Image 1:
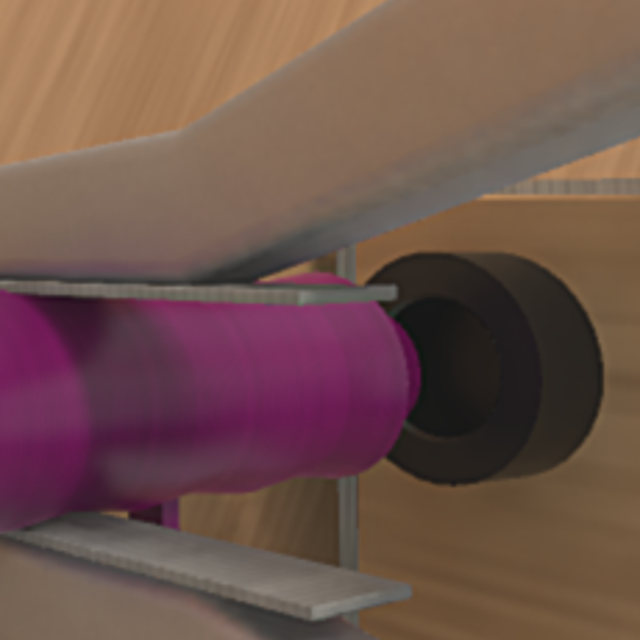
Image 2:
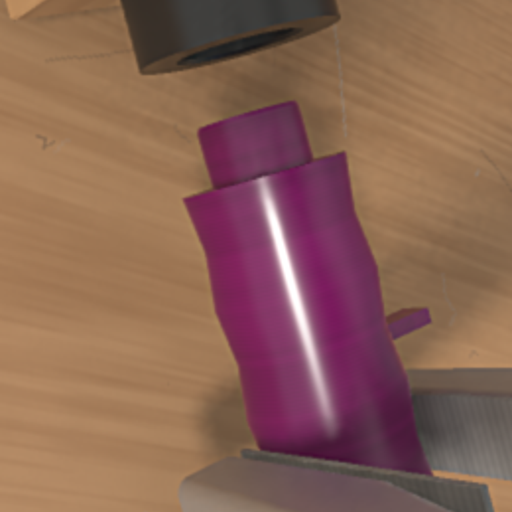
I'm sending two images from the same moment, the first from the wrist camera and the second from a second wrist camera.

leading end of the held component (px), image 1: (369, 369)
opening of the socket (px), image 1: (434, 367)
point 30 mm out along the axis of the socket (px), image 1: (226, 381)
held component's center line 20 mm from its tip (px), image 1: (230, 383)
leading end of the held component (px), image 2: (246, 114)
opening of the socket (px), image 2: (239, 46)
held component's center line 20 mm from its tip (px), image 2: (292, 277)
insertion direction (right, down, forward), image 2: [-0.25, -0.96, -0.08]
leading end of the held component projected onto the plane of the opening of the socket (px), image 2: (229, 50)
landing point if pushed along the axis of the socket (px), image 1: (418, 365)
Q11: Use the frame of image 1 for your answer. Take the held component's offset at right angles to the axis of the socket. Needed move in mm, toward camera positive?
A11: 2.0 mm
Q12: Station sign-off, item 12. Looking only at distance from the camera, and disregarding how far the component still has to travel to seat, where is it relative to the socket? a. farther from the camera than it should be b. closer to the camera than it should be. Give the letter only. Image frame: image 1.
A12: a
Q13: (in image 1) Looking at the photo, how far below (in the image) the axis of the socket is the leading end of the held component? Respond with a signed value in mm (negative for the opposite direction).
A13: -0.3
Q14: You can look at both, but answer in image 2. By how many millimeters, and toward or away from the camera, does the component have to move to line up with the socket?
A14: 1.6 mm toward the camera.
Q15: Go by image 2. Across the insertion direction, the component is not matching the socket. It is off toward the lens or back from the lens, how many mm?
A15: Back from the lens, 1.6 mm.
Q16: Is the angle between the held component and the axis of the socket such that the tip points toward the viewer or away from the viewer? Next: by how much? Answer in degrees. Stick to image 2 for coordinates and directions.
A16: 0°
